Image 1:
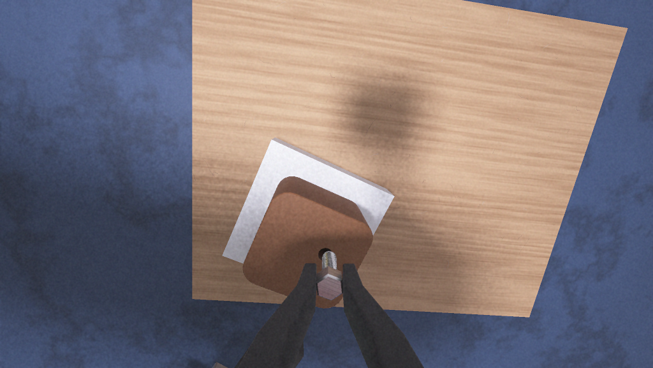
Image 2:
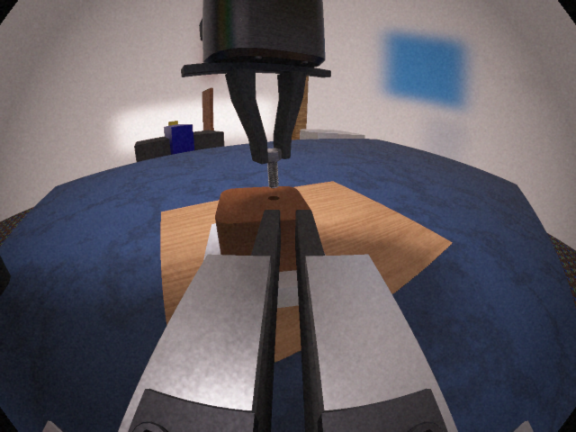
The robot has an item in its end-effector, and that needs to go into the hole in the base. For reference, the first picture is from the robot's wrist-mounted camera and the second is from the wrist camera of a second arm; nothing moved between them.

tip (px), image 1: [329, 257]
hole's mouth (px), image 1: [325, 254]
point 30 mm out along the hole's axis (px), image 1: [329, 284]
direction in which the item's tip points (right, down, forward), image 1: [0.00, -0.25, 0.97]
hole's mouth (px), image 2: [273, 198]
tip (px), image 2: [273, 186]
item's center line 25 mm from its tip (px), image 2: [271, 154]
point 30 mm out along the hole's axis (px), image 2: [274, 159]
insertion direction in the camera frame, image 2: [-0.03, 0.89, 0.45]
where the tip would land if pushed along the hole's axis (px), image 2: [273, 196]
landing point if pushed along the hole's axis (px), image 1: [328, 250]
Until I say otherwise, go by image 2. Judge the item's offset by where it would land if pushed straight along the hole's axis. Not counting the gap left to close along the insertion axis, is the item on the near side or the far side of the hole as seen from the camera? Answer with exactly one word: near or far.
far
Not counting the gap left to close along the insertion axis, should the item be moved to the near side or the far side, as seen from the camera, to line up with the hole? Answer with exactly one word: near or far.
near
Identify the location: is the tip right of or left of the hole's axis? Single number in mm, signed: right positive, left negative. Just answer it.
0
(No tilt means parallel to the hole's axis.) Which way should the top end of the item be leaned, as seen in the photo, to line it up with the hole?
Right
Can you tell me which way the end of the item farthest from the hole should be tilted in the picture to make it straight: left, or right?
Right
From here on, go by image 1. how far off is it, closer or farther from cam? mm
closer, 3 mm
